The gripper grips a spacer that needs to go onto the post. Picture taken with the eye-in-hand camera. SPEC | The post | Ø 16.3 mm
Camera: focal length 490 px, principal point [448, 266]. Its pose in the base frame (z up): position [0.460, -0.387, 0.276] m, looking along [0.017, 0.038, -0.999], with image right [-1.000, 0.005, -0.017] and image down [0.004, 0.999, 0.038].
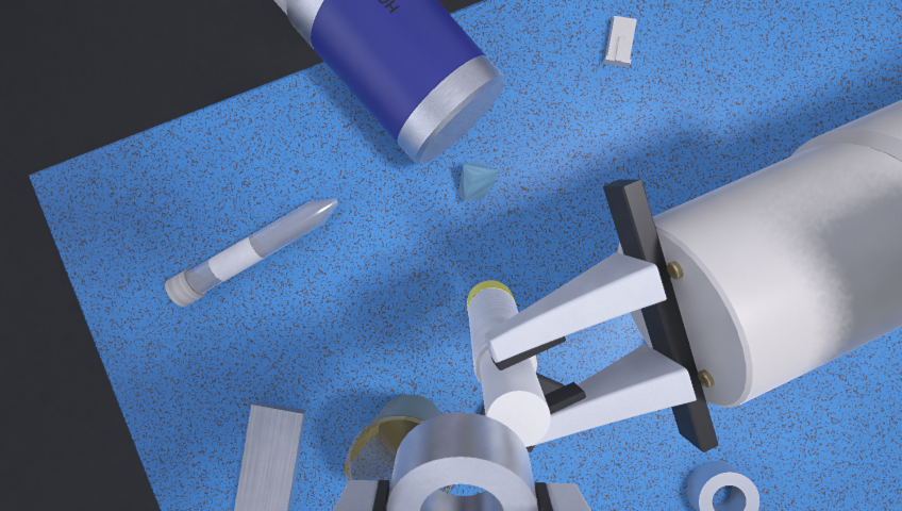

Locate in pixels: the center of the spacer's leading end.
[462, 467]
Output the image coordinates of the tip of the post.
[518, 419]
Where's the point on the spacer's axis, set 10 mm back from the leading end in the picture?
[462, 500]
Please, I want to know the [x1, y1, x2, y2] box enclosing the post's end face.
[486, 390, 550, 448]
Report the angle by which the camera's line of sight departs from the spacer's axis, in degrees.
43.7°
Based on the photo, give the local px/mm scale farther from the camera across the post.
3.5
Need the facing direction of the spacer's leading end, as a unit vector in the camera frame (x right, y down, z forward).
[0.03, -0.37, 0.93]
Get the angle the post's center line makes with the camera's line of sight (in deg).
32.4°
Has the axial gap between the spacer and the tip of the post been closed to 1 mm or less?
No
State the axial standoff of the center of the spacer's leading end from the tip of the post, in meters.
0.0085 m
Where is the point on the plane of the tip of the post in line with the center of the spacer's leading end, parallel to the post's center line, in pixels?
[461, 446]
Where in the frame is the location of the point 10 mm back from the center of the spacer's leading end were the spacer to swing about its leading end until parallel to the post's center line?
[463, 496]
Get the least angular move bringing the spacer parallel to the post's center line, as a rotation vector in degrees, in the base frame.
[7, -2, 0]
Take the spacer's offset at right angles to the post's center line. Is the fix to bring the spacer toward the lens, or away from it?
Toward the lens, 5.6 mm.
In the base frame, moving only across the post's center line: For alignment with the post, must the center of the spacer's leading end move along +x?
No
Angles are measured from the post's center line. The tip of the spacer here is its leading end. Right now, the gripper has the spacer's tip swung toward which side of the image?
Right
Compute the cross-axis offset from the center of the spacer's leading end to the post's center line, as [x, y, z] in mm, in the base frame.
[-14.4, -7.3, 1.4]
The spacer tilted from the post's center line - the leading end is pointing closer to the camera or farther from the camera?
Closer
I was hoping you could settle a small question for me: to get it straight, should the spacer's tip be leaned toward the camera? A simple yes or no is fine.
No
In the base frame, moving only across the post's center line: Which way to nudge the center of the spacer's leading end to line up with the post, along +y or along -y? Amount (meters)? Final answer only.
-y, 0.0073 m
